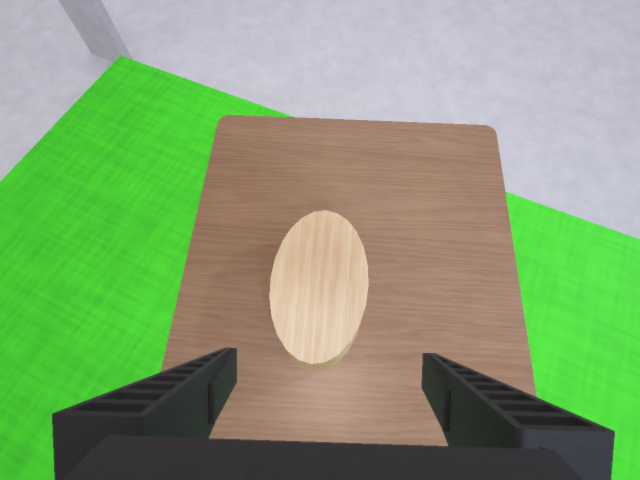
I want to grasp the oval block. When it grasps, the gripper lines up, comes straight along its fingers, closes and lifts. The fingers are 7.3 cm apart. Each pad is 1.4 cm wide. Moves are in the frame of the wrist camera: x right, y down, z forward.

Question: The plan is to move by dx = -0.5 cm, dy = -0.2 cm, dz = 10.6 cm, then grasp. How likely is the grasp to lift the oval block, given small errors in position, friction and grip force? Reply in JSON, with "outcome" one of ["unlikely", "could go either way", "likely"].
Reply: {"outcome": "could go either way"}

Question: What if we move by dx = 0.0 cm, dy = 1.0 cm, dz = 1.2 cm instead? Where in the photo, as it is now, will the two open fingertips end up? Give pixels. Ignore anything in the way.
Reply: [242, 380] and [414, 385]

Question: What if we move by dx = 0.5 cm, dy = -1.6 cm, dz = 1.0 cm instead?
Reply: [253, 320] and [426, 324]
